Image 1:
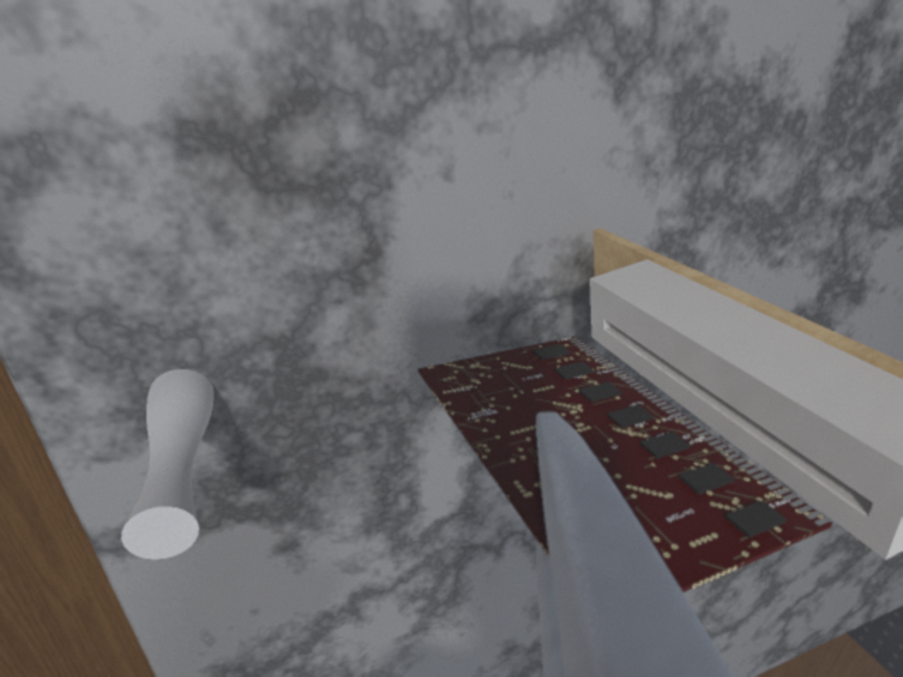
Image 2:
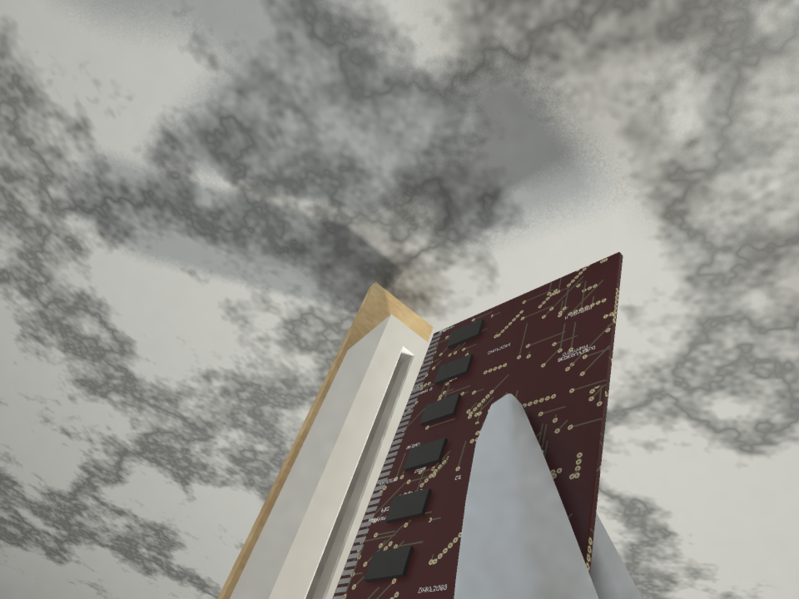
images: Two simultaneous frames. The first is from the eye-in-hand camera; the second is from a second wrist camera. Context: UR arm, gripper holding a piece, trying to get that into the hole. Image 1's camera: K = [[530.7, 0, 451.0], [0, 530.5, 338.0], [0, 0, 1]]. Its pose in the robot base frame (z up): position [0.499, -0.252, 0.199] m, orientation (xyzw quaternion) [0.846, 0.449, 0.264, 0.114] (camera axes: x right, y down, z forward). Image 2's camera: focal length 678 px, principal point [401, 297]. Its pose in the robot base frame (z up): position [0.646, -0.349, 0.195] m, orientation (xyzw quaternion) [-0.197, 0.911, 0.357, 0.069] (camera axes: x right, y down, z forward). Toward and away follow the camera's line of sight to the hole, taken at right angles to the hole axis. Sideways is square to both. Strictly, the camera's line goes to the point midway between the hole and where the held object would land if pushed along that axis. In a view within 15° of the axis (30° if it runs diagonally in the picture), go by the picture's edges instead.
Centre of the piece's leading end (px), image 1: [670, 407]
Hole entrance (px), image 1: [702, 392]
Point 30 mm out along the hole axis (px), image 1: [617, 427]
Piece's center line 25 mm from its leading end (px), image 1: [601, 426]
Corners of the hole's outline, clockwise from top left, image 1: [605, 320], [869, 501], [864, 514], [605, 329]
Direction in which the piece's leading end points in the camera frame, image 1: [0.92, -0.18, 0.34]
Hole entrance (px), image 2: [358, 483]
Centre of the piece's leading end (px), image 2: [383, 469]
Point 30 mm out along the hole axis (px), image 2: [428, 441]
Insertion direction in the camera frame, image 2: [-0.59, 0.50, 0.63]
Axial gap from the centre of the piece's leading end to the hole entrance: 12.0 mm
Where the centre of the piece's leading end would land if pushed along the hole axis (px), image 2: [357, 485]
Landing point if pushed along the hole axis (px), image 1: [703, 393]
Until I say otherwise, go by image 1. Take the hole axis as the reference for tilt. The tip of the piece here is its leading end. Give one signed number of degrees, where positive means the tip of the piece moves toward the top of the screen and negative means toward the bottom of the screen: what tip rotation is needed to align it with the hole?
5
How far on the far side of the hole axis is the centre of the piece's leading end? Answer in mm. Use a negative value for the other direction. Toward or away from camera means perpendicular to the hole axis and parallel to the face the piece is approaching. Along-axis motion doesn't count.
-0.4
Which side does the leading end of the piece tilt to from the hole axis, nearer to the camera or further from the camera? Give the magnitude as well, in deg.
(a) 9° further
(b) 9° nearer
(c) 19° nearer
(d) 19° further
a
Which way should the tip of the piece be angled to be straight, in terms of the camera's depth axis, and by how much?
Toward the camera, 9°
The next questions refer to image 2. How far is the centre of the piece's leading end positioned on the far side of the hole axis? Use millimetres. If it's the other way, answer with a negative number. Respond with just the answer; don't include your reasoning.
-0.6
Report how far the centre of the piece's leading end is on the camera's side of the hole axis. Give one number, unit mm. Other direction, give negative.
0.6
